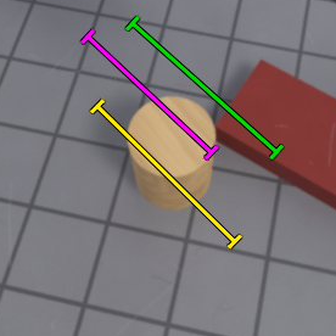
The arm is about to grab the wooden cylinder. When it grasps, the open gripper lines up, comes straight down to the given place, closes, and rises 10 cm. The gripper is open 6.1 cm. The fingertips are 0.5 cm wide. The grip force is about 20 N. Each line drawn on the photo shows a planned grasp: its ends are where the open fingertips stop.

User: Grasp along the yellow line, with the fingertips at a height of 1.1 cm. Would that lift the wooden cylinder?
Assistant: Yes
